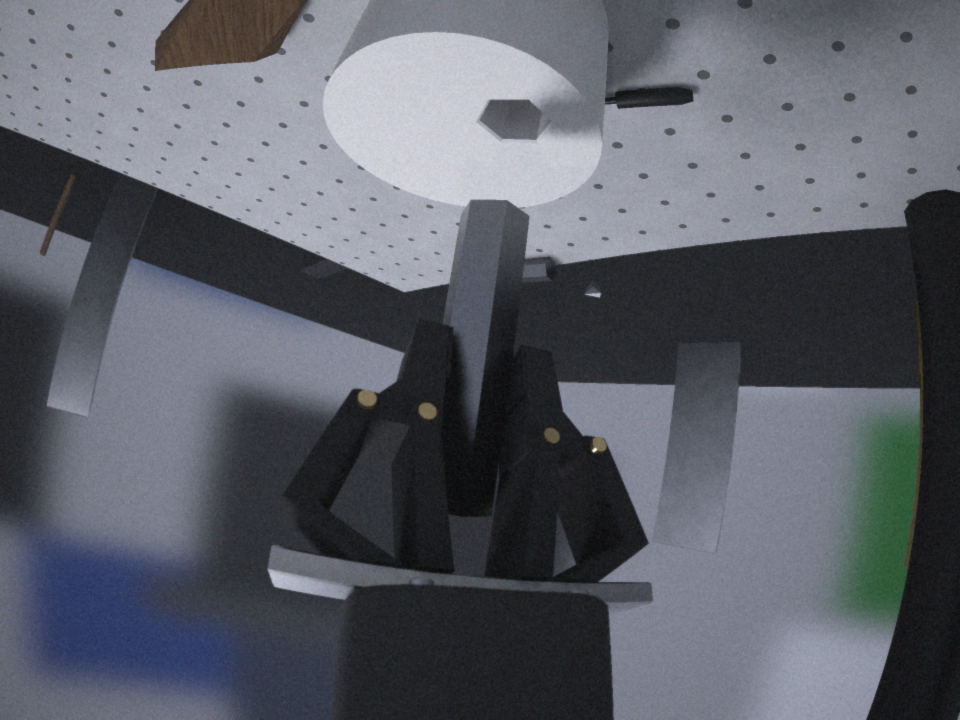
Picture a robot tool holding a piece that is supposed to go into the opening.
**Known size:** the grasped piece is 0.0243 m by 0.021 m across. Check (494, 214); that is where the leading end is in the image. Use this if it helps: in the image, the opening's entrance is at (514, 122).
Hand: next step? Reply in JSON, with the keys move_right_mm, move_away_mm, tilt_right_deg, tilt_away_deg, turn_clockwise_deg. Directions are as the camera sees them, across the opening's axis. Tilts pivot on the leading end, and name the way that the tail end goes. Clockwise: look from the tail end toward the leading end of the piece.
{"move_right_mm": 0.4, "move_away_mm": -1.2, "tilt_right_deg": -2, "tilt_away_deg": -1, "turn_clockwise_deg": 0}
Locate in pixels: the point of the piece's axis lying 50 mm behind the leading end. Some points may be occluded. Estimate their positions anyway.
(474, 356)
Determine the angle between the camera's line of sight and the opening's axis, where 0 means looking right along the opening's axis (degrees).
50°
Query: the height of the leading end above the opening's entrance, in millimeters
41.7 mm
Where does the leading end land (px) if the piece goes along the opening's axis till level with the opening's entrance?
(512, 123)
